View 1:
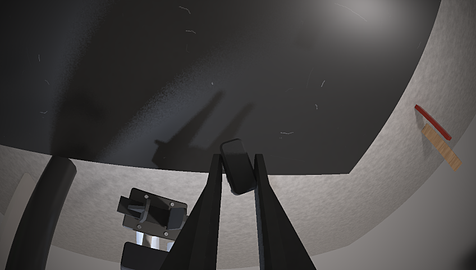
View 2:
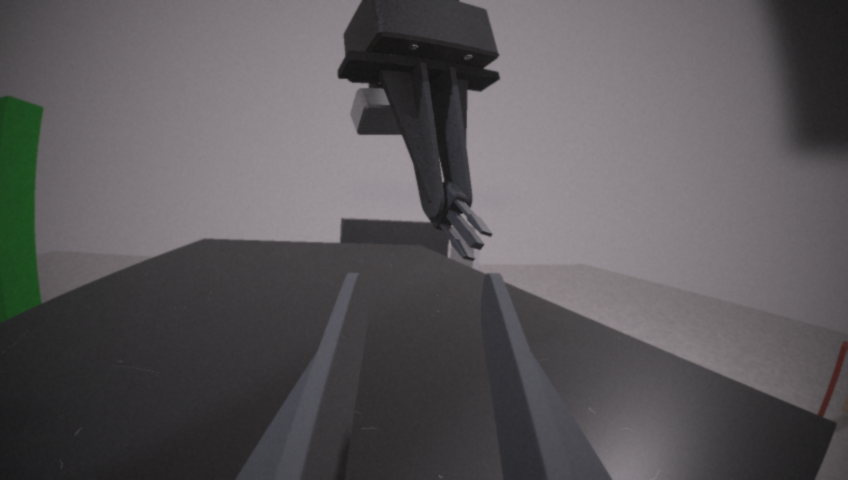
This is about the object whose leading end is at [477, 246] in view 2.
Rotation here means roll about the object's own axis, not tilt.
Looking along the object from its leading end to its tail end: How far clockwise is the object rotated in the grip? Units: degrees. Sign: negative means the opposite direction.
20
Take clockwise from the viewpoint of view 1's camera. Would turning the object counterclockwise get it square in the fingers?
no
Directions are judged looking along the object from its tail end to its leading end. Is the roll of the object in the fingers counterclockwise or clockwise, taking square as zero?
counterclockwise
